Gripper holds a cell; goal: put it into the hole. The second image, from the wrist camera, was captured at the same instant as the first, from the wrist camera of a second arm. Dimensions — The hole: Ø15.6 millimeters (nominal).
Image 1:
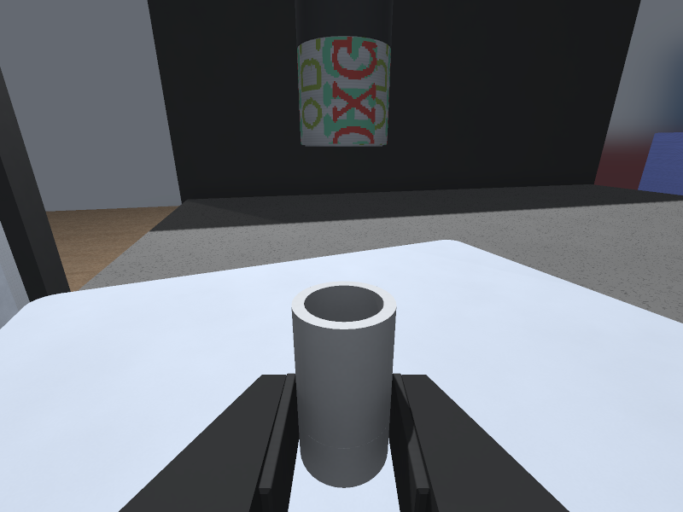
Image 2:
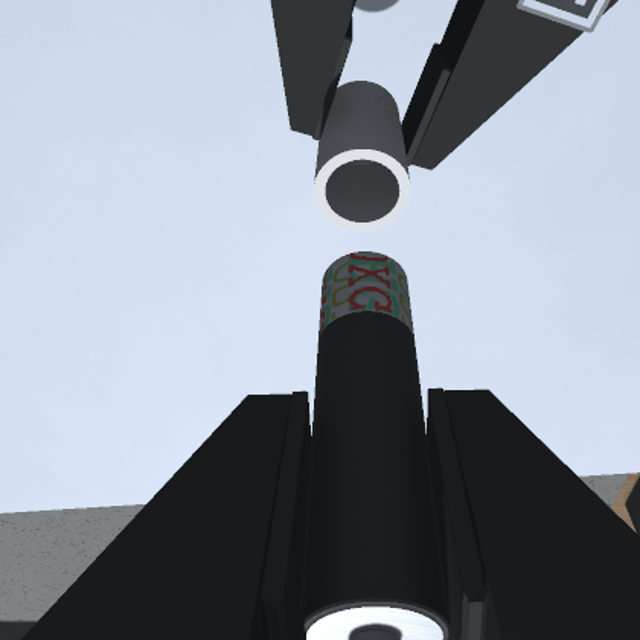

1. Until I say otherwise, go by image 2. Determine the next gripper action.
It's lined up and straight, so guide it straight in.
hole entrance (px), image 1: (343, 301)
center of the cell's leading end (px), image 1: (343, 146)
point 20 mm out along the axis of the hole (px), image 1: (343, 199)
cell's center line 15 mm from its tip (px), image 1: (343, 41)
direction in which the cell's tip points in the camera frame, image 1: [0.00, 0.94, 0.33]
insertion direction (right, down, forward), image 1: [0.00, 0.94, 0.33]
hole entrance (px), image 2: (362, 192)
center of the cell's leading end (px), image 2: (364, 283)
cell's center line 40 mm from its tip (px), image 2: (371, 529)
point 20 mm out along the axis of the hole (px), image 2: (364, 251)
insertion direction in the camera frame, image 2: [0.00, -0.53, 0.85]
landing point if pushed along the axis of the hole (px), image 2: (362, 192)
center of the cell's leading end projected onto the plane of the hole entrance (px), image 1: (343, 301)
